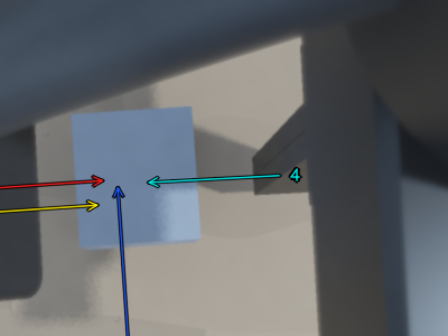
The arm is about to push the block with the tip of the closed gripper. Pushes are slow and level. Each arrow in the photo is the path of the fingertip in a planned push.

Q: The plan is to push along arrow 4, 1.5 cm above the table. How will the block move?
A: It slides along with almost no turn.
